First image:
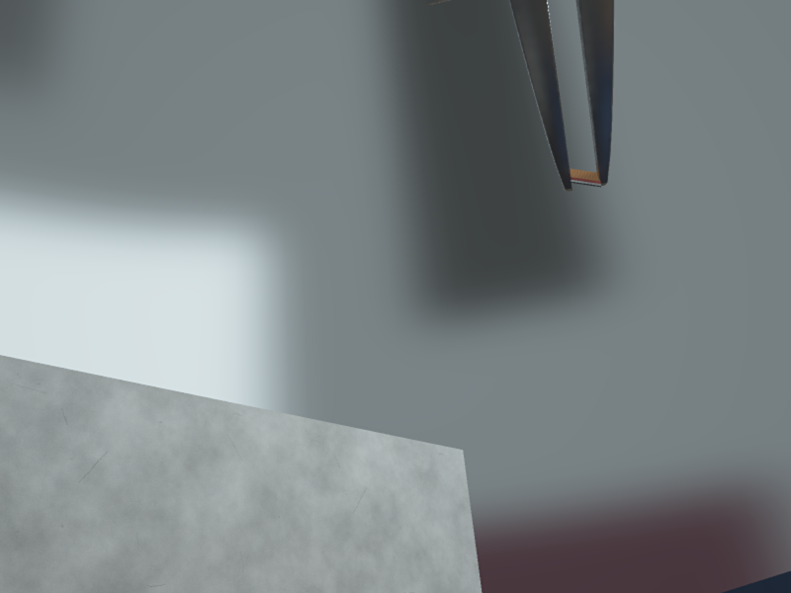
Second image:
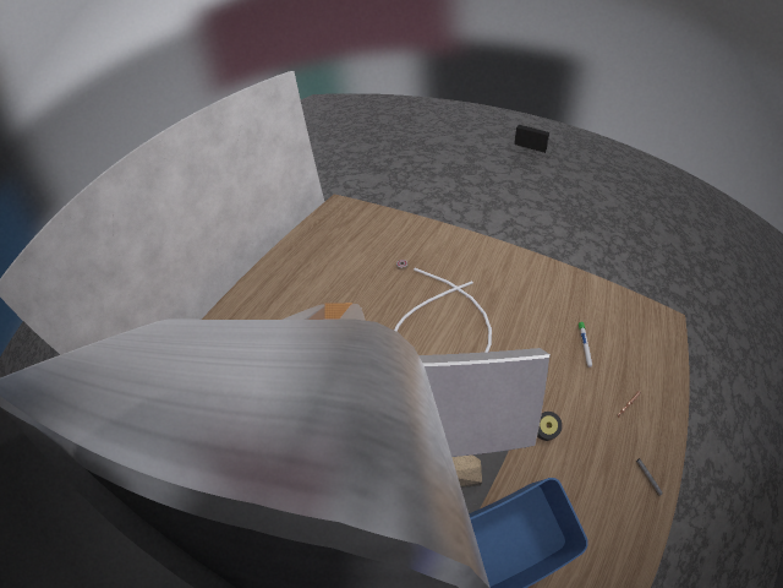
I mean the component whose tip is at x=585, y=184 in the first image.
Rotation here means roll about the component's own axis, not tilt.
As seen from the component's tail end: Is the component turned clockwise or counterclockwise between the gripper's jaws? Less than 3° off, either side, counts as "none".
Counterclockwise
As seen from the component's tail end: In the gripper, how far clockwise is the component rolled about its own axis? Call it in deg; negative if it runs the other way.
-18
